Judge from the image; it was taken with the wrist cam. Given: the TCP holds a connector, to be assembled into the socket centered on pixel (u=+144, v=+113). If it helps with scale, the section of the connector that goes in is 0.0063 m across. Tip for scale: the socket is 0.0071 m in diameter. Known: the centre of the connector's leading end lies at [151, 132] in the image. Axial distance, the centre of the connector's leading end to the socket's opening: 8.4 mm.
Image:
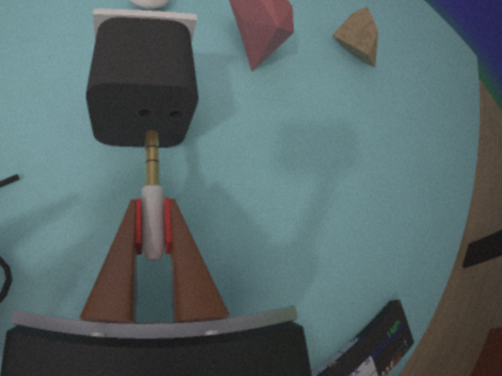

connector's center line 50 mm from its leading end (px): [153, 232]
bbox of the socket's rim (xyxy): [137, 109, 152, 116]
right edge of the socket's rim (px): [152, 113]
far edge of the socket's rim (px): [144, 116]
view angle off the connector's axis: 57 deg
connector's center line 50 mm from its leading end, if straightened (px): [151, 234]
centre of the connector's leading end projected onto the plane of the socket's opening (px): [151, 118]
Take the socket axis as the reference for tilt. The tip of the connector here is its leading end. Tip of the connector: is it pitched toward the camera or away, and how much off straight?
Away, 4°
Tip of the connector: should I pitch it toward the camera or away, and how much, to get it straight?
Toward, 4°
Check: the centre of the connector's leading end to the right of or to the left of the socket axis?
right
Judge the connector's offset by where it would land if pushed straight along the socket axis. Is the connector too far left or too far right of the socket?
right
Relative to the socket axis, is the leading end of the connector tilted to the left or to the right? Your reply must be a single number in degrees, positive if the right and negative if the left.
-1
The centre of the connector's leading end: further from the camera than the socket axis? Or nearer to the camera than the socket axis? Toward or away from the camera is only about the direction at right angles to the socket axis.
further
